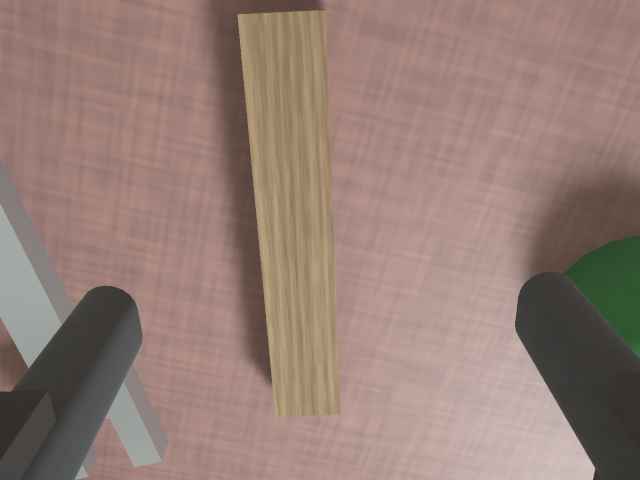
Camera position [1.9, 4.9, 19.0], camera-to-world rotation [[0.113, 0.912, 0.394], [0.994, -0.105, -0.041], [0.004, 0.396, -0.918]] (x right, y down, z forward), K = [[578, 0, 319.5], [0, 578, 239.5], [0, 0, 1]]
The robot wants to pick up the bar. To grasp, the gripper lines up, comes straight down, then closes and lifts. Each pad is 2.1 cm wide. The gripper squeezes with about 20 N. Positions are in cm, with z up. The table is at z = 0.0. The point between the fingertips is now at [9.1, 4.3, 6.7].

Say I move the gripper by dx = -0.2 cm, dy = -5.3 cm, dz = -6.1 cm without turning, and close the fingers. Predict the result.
A finger hits the bar on the way in.

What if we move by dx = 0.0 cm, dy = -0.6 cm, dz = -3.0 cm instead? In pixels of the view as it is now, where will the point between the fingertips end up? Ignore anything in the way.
[306, 262]
